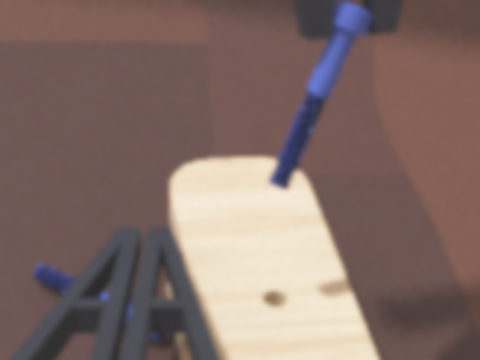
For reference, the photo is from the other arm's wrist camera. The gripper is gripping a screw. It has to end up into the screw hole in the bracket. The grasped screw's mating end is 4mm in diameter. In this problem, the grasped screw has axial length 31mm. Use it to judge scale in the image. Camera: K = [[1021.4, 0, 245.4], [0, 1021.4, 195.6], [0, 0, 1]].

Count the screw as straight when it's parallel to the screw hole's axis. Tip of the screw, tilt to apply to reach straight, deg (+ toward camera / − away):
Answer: -26°
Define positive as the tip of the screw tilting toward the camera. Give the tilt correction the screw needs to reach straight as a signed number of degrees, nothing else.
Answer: -26
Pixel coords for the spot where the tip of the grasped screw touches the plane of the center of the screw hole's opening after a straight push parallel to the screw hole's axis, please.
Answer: (266,287)
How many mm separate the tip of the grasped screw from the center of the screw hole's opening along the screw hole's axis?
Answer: 21.8 mm
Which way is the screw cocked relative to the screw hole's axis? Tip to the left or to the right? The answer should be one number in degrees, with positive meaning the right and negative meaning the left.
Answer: -17
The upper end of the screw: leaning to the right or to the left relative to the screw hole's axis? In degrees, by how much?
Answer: right, 17°
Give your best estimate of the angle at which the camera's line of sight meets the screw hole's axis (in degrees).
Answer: 49°
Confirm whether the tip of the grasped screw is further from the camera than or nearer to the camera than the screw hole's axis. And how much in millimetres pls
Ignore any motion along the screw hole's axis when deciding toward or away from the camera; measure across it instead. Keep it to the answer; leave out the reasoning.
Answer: further, 2.8 mm
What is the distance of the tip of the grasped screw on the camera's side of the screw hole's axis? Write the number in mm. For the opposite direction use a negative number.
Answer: -2.8
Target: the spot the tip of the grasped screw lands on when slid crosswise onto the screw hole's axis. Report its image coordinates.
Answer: (286,197)
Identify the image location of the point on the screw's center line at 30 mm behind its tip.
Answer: (352,14)
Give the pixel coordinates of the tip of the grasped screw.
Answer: (277,186)
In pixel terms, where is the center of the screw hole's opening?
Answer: (274,298)
